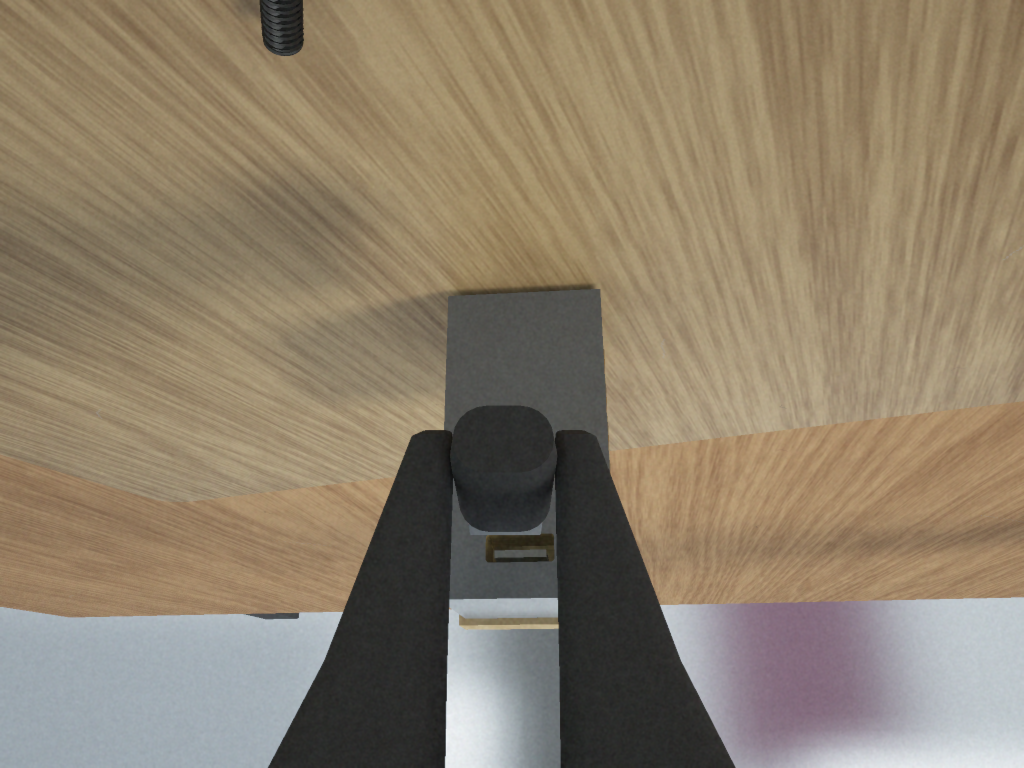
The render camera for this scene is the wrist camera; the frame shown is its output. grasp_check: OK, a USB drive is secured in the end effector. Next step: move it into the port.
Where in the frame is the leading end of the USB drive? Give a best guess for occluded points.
(505, 522)

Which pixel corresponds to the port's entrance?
(519, 547)

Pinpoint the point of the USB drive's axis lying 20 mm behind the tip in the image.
(504, 484)

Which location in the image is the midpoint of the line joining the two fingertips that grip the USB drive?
(504, 438)

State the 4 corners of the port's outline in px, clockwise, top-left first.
(485, 534), (553, 533), (554, 561), (485, 562)

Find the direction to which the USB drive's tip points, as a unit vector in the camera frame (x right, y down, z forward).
[0.00, 0.44, 0.90]

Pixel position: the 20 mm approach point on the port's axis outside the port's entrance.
(509, 524)

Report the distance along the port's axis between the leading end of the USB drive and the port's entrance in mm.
Can't tell exactly when looking along the axis: roughly 4 to 19 mm. A side view would help.

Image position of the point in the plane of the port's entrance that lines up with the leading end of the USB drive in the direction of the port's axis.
(512, 537)

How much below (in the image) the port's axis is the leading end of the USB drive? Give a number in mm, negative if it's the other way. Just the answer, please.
-1.9

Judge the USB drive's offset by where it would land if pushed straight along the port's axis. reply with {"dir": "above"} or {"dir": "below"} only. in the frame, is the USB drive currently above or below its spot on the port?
{"dir": "above"}

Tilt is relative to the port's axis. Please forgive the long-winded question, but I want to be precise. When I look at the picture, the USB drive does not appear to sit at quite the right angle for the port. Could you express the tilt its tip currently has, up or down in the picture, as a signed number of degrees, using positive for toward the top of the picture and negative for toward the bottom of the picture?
-3°

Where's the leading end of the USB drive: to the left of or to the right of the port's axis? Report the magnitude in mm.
1.4 mm left

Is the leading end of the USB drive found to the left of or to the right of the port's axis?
left

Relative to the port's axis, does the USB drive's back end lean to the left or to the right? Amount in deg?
5 degrees right
